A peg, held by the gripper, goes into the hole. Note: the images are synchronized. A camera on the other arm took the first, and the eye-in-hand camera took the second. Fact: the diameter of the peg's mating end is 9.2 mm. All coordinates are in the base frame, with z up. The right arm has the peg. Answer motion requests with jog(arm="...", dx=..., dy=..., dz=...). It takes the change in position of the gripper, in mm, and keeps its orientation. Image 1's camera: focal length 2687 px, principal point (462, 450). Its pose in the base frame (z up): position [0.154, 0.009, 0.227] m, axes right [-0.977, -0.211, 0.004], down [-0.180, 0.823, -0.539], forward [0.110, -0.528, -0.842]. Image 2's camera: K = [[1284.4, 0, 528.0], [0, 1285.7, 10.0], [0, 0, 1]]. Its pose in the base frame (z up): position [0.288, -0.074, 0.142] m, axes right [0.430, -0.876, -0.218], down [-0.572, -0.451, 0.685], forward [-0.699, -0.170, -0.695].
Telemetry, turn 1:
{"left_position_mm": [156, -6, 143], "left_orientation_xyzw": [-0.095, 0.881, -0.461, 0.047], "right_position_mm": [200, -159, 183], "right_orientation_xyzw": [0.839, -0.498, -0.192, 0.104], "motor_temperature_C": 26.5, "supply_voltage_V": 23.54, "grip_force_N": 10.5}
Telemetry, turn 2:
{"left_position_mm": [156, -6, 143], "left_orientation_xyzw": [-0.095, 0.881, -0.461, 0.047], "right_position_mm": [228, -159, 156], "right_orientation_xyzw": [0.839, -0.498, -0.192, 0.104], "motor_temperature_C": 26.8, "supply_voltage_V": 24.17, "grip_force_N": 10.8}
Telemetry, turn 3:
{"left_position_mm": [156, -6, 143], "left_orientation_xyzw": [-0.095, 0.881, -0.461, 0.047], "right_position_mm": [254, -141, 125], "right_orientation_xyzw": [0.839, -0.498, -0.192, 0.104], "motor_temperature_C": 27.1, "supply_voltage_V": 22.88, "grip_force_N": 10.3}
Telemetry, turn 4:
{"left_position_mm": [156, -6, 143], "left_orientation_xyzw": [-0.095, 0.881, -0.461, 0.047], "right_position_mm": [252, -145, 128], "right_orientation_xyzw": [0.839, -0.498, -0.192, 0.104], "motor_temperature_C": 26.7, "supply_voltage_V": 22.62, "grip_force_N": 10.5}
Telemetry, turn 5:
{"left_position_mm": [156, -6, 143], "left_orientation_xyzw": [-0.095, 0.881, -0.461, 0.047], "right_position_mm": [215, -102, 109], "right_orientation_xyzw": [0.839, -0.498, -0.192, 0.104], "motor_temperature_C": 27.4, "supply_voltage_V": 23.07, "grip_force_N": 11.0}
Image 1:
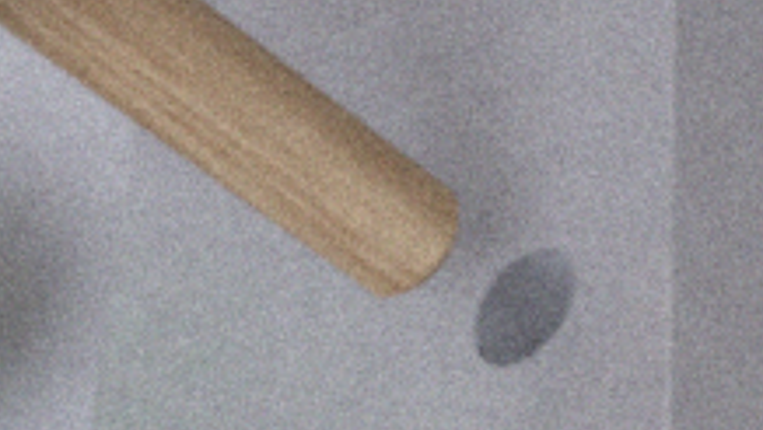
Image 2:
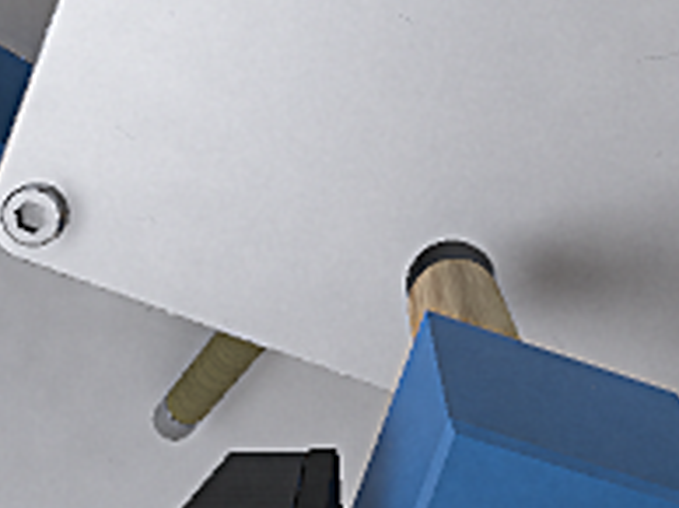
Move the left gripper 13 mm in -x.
jog(arm="left", dx=-13, dy=0, dz=0)
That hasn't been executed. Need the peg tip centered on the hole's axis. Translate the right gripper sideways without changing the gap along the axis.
jog(arm="right", dx=-1, dy=0, dz=1)
